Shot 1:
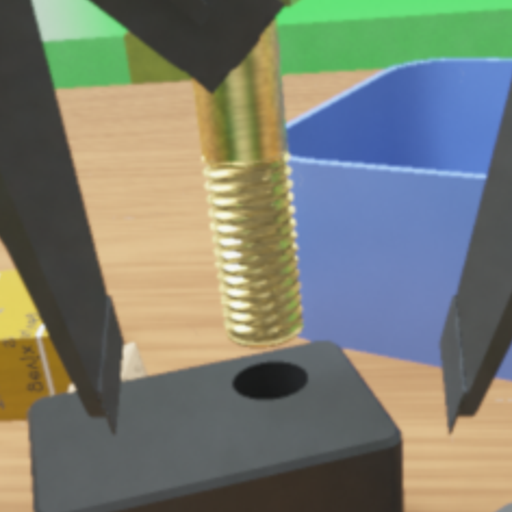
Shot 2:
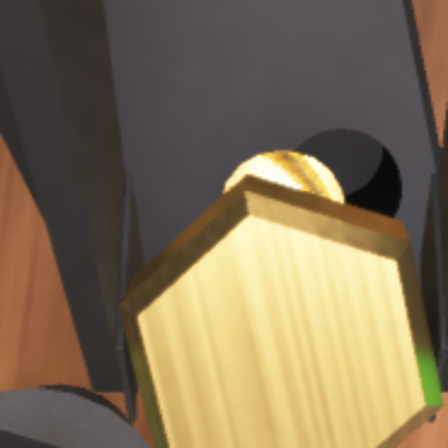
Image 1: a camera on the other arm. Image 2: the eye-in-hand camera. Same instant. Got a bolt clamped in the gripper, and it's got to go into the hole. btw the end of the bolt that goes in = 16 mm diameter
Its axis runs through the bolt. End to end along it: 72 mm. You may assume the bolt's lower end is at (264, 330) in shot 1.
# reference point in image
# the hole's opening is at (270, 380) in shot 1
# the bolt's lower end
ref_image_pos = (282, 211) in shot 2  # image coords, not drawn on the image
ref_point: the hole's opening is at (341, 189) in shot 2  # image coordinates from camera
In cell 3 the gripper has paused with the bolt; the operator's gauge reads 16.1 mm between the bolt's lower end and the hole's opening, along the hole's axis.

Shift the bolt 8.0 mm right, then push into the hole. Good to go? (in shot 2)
Yes. It's already straight, so go ahead.
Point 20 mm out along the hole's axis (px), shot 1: (261, 295)
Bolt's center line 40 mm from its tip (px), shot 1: (242, 129)
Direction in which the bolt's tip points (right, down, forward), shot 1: [0.09, 0.86, 0.51]
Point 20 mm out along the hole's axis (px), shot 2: (346, 216)
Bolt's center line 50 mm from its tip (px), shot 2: (282, 300)
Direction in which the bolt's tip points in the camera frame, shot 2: [0.00, -0.25, 0.97]
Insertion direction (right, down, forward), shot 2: [0.00, -0.25, 0.97]
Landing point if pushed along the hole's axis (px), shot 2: (282, 190)
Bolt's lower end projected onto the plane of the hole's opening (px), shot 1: (272, 399)
